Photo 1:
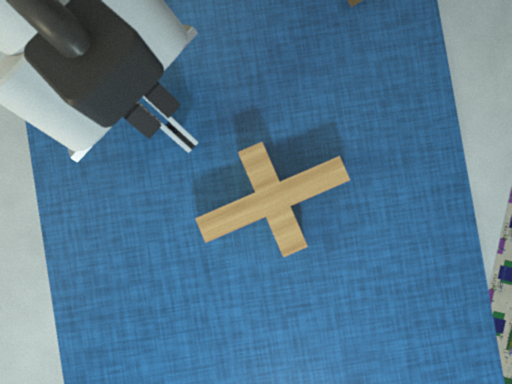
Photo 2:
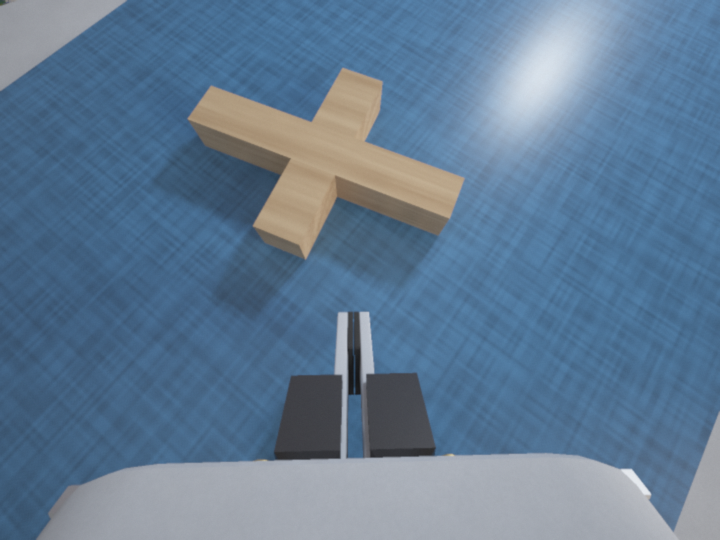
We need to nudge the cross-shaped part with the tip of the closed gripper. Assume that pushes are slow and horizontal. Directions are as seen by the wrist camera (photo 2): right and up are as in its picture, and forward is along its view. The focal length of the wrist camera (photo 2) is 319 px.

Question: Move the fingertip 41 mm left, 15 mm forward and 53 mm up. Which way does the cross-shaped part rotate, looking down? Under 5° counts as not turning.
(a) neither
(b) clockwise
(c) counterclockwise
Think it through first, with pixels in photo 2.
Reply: The push goes from (353, 333) to (259, 203).
In photo 2, it goes mostly up.
The center of mass is at (324, 160). Projected to the push's height, it's at (323, 154).
The push's line passes left of the center of mass.
Pushing up, left of the center of mass, turns it clockwise.
Answer: b
